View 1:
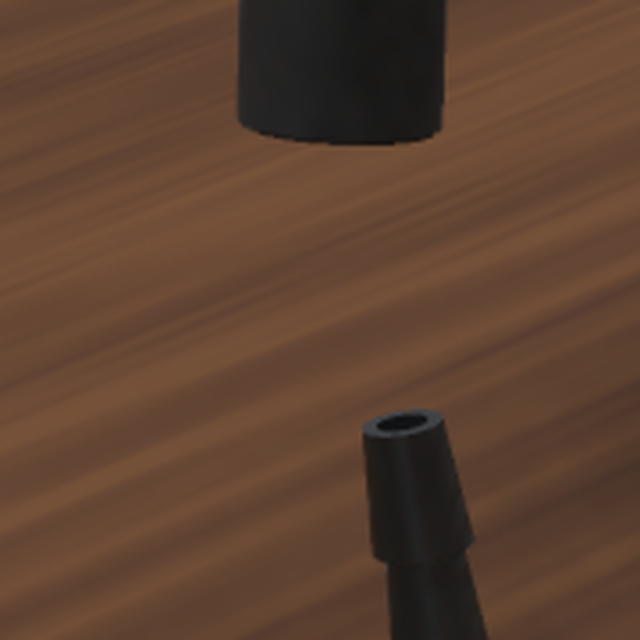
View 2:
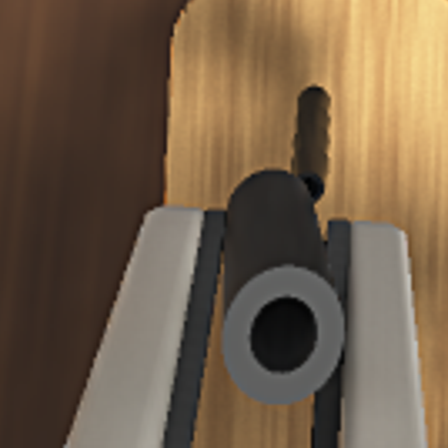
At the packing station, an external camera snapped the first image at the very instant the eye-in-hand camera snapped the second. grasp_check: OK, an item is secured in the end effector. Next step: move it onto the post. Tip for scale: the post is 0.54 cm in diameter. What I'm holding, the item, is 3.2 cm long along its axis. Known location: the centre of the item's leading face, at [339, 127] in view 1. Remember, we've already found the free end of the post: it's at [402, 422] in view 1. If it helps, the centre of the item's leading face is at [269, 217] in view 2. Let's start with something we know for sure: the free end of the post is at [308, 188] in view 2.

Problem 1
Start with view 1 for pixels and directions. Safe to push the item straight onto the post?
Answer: No. Tilt the item's back end 11° left and 3° toward the camera, pivoting on its leading end. Shift the item 0.6 mm right and 5.3 mm toward the camera. Then push it straight on.
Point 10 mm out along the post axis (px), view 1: [370, 233]
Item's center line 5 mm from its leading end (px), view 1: [342, 28]
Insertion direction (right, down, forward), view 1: [0.12, 0.90, 0.43]
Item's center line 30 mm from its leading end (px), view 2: [283, 326]
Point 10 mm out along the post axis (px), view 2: [305, 228]
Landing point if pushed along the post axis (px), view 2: [277, 161]
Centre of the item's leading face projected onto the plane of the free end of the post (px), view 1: [385, 395]
